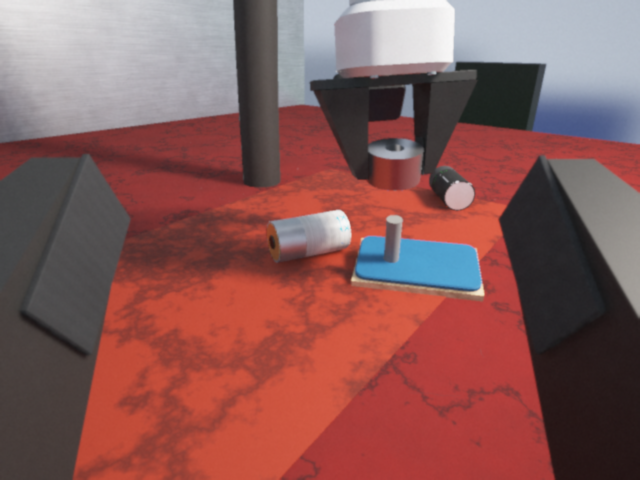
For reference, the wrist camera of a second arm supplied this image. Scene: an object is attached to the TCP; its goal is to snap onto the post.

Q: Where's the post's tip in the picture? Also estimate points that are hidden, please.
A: [394, 219]
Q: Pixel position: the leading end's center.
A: [392, 178]
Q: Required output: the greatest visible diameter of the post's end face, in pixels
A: 16 px
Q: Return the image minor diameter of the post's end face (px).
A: 8 px
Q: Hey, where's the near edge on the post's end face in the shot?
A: [394, 223]
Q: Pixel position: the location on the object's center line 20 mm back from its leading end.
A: [394, 150]
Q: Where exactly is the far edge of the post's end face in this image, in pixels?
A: [394, 215]
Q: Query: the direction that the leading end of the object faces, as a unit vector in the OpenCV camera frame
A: [0.03, 0.83, 0.56]
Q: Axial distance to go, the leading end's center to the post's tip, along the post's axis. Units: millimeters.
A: 29.9 mm
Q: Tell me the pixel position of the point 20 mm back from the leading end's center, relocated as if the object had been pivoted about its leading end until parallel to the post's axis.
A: [394, 150]
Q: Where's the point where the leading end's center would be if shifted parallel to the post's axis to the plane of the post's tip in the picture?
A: [389, 217]
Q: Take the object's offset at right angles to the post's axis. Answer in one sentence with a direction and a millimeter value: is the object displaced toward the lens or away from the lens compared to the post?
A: It is displaced 2.6 mm away from the lens.
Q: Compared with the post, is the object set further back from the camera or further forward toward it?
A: Further back
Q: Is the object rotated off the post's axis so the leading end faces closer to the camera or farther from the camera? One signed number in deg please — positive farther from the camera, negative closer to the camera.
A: 0.0
